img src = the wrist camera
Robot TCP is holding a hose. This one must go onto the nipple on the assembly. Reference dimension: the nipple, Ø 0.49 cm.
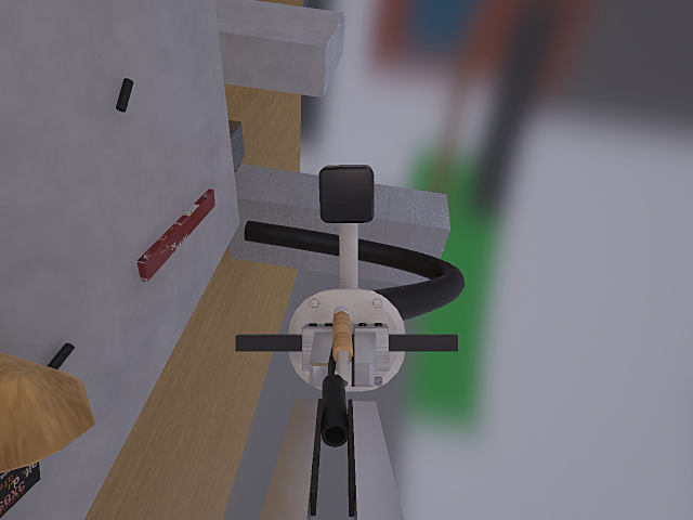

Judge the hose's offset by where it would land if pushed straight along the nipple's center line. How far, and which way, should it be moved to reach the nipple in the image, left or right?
3.5 mm right
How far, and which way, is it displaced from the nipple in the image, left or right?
3.5 mm left
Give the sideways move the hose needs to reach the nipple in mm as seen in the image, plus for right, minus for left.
+3.5 mm
